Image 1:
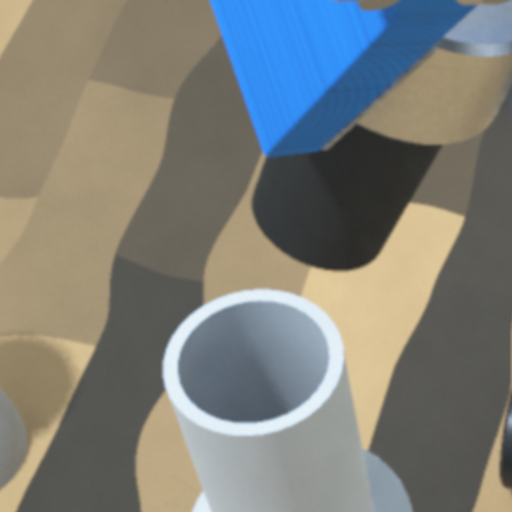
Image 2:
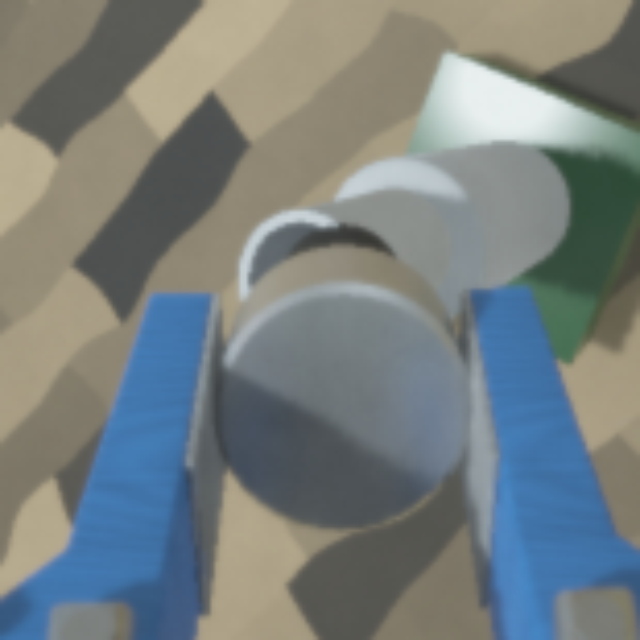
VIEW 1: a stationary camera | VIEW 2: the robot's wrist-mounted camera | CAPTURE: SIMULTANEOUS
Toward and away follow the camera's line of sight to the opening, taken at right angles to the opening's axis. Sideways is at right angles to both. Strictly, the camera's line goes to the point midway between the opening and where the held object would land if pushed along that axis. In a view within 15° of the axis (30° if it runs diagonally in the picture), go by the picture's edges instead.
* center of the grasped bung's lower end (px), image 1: [319, 219]
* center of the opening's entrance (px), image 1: [253, 360]
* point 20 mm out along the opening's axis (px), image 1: [230, 276]
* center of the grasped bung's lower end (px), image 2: [341, 284]
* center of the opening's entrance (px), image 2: [302, 283]
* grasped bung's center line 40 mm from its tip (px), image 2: [342, 389]
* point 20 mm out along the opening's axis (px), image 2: [247, 304]
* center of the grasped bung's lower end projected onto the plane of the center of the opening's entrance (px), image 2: [382, 266]
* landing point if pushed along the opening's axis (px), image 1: [333, 294]
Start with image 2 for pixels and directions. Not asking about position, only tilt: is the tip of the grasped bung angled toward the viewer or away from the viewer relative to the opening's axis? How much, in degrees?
away, 20 degrees
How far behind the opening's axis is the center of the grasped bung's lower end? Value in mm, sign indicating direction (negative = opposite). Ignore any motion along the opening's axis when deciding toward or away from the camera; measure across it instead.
-16
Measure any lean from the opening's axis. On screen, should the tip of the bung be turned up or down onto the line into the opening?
down
